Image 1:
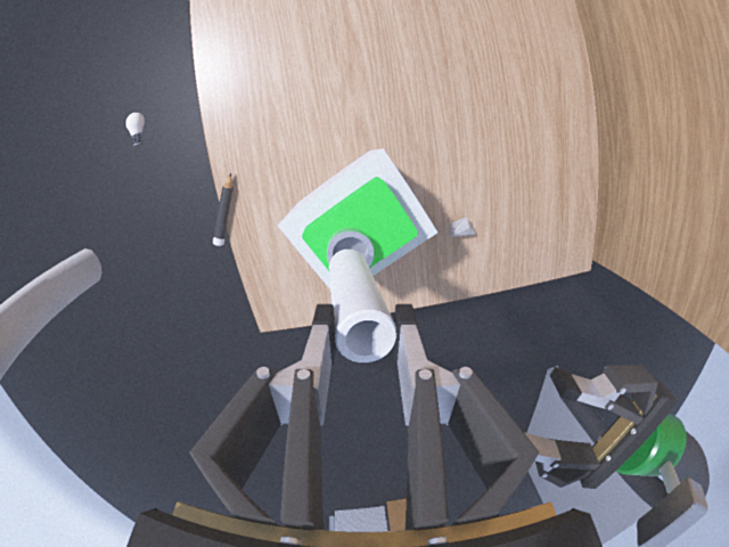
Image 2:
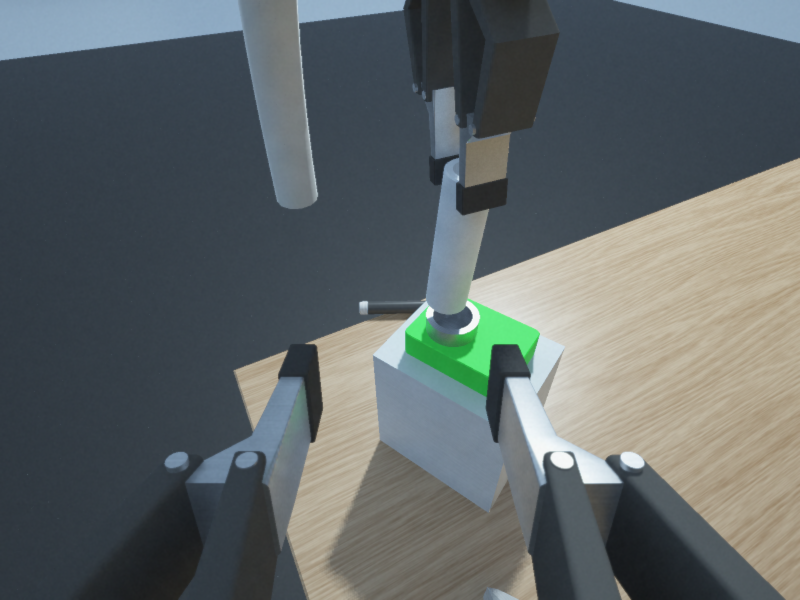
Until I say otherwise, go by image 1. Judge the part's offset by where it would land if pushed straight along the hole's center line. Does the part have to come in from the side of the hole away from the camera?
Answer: Yes

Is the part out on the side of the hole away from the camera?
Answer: Yes

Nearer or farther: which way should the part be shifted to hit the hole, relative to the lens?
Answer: Nearer

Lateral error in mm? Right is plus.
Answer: -2 mm

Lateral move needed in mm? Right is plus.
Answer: 2 mm

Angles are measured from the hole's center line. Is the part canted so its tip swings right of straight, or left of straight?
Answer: Left

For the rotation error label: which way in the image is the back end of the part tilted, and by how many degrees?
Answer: Right, 4°

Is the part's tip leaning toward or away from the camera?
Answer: It's leaning away from the camera.

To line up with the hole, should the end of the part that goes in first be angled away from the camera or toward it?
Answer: toward

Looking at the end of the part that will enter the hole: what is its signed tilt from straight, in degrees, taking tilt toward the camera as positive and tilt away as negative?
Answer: -3°
